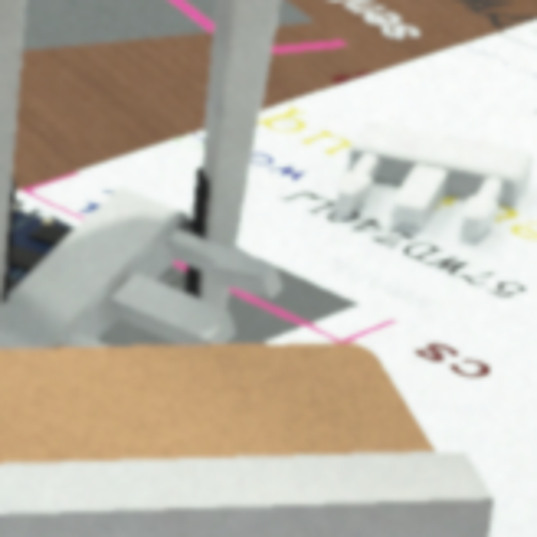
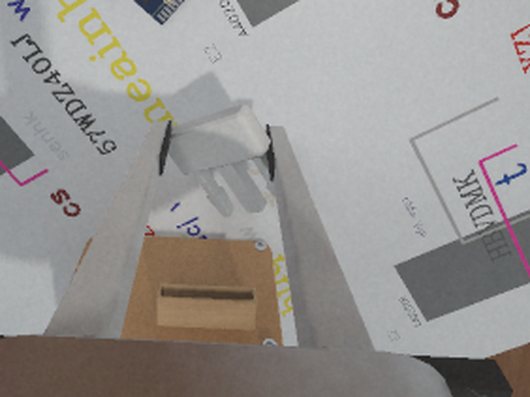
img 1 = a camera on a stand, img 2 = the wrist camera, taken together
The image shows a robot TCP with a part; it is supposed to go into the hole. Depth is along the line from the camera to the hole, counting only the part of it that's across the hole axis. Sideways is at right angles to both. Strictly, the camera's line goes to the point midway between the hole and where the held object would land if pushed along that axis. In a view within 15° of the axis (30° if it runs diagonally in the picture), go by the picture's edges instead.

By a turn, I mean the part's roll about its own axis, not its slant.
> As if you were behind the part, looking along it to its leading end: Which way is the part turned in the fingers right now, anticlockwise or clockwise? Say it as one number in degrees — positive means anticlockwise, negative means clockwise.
-29
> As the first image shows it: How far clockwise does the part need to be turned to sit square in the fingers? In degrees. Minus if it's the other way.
29
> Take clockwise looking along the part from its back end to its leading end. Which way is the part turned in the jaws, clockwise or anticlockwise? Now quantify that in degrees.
29° clockwise
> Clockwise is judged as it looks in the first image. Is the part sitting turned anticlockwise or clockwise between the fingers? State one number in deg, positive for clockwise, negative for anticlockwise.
-29
